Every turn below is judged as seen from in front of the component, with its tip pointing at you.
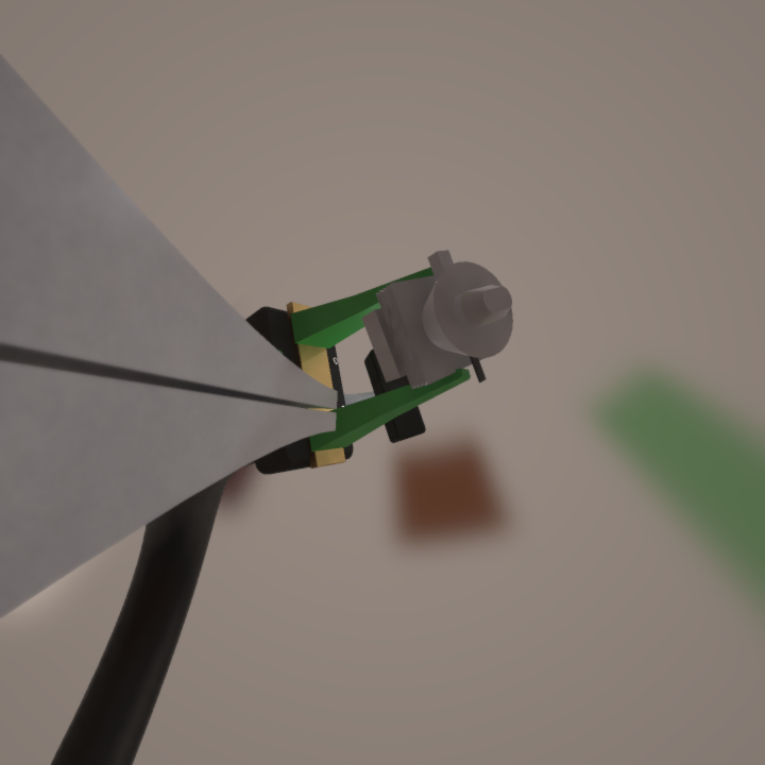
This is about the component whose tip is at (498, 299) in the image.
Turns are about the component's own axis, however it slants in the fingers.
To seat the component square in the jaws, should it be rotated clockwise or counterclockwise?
Clockwise
